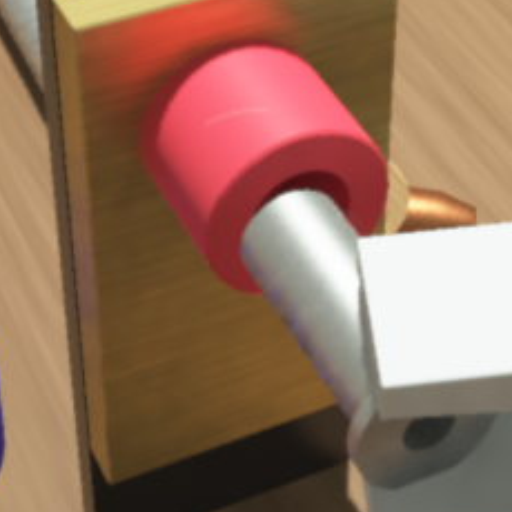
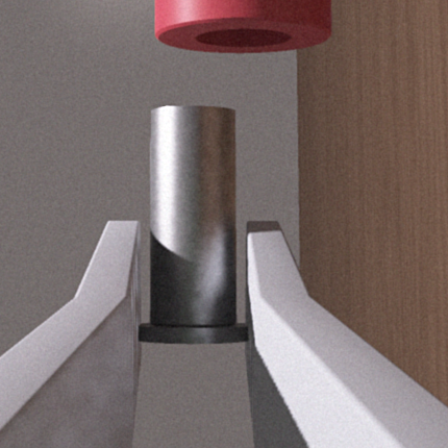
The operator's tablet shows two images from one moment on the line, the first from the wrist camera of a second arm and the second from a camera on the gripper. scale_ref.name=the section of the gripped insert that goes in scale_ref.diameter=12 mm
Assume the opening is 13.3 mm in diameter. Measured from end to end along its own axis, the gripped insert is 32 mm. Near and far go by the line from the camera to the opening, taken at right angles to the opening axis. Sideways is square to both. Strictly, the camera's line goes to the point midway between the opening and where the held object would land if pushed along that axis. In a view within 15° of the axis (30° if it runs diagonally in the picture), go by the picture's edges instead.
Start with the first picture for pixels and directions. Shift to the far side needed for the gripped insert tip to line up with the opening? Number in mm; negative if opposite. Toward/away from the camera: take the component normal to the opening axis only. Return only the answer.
9
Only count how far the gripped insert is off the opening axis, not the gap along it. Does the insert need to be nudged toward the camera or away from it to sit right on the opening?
Away from it
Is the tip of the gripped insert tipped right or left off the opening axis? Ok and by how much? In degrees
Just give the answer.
0 degrees
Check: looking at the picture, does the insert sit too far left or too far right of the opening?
Too far left
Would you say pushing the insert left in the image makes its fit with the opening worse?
Yes
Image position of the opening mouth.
(300, 216)
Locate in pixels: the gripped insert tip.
(289, 234)
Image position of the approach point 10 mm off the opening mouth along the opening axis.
(338, 268)
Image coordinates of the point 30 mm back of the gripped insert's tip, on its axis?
(421, 417)
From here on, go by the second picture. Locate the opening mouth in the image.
(243, 38)
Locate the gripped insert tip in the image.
(193, 111)
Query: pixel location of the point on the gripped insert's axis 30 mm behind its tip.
(193, 327)
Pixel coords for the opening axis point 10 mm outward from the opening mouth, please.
(243, 110)
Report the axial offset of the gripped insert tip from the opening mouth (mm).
9 mm
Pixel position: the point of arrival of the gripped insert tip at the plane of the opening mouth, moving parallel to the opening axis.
(193, 46)
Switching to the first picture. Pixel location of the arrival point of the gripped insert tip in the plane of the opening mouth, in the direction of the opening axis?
(254, 185)
